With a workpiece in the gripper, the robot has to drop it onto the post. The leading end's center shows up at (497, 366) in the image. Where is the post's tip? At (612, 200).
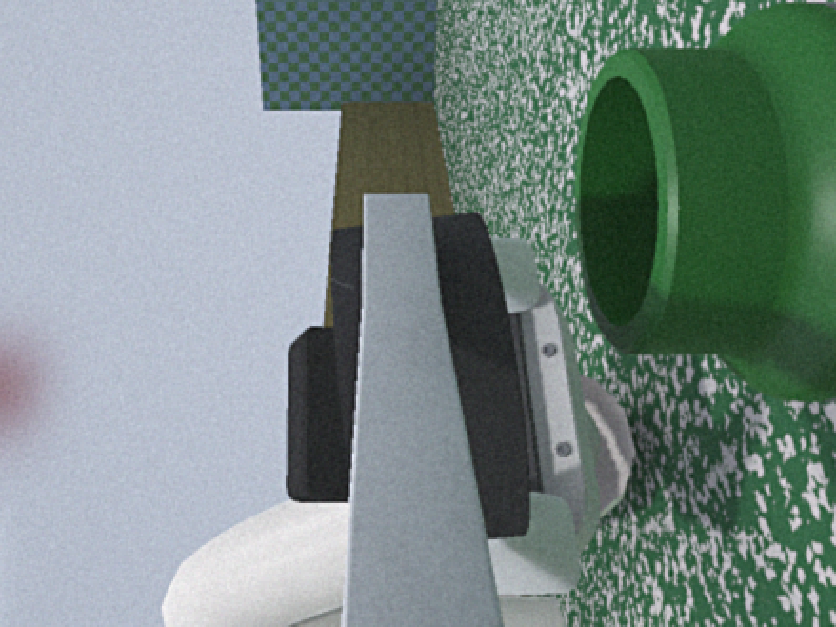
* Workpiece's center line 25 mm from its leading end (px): (365, 380)
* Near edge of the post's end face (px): (667, 181)
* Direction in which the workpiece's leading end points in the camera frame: [0.99, -0.12, -0.02]
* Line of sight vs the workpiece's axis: 84.0°
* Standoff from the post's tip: 19.3 mm
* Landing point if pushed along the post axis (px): (599, 366)
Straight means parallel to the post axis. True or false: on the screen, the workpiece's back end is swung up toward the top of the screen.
False
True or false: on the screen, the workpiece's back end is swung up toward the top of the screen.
False
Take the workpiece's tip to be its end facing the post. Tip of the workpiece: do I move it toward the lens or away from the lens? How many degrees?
Away from the lens, 2.3°
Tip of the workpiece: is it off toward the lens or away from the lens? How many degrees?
Toward the lens, 2.3°
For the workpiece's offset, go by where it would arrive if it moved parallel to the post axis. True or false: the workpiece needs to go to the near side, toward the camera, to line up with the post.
True
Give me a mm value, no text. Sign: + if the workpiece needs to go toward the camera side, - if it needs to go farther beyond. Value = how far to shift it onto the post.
12.2
